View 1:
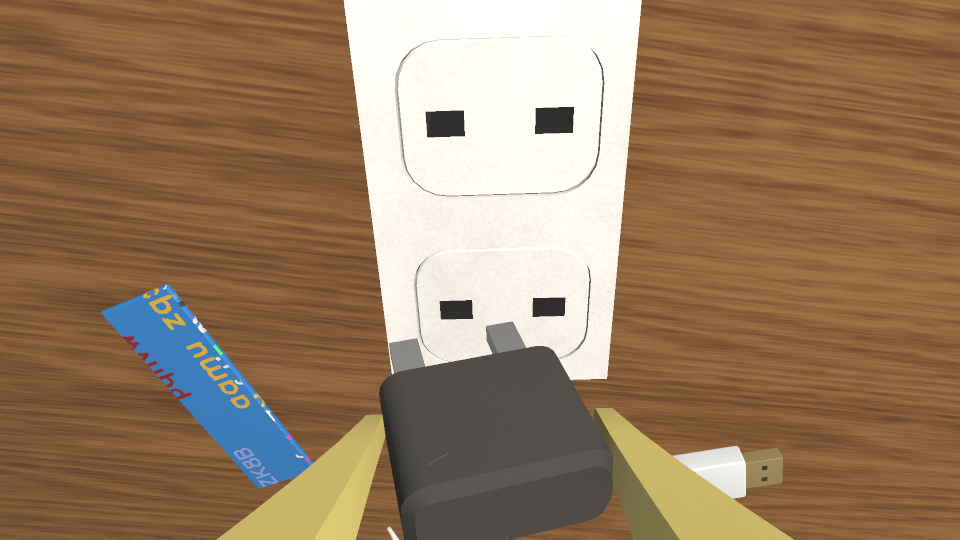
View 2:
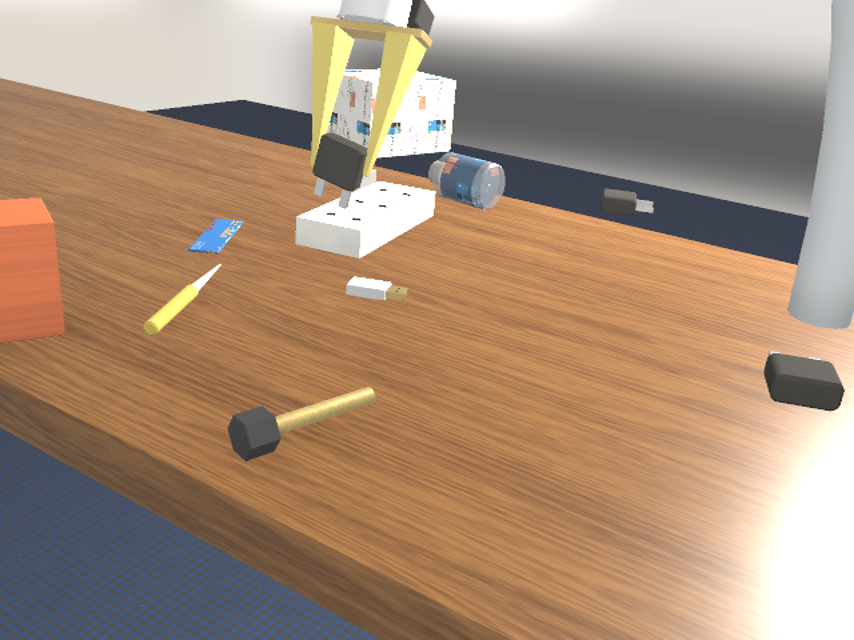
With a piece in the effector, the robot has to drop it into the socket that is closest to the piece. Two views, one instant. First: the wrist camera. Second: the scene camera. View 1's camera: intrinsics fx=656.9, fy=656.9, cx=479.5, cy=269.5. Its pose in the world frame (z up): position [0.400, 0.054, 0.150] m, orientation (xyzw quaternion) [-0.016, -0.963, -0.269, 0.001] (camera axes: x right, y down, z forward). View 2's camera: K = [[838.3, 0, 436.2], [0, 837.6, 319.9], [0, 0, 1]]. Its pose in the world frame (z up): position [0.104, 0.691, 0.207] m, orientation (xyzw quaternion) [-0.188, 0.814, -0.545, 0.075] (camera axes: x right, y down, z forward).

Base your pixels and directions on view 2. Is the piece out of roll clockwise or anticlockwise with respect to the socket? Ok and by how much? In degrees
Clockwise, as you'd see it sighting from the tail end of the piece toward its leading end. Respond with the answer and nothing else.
0°
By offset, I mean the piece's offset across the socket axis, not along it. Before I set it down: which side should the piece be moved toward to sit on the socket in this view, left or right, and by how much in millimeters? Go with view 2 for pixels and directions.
Right, 10.6 millimeters
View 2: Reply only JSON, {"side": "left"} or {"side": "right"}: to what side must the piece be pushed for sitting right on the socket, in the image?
{"side": "right"}
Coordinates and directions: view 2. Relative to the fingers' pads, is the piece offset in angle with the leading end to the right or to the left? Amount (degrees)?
left, 14°
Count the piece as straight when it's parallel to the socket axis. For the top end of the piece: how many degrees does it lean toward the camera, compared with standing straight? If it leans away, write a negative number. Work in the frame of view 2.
+7°
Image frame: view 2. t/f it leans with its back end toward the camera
true
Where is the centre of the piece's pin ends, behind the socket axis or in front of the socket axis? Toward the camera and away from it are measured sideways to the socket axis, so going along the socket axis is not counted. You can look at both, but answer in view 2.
behind
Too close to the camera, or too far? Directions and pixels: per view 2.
Too far.
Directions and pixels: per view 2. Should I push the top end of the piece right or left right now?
Left
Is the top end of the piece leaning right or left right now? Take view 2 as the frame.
Right
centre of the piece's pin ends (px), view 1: (452, 337)
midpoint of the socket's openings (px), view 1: (502, 308)
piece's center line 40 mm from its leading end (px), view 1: (500, 472)
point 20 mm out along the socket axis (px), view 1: (506, 362)
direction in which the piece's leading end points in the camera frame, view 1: [-0.25, -0.50, 0.83]
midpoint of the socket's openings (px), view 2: (343, 216)
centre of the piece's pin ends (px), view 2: (330, 201)
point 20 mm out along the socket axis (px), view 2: (344, 191)
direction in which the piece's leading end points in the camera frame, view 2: [-0.30, 0.83, 0.47]
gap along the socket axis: 1.01 cm
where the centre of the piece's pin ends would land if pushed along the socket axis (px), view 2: (330, 214)
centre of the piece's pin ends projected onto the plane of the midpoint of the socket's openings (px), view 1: (453, 312)
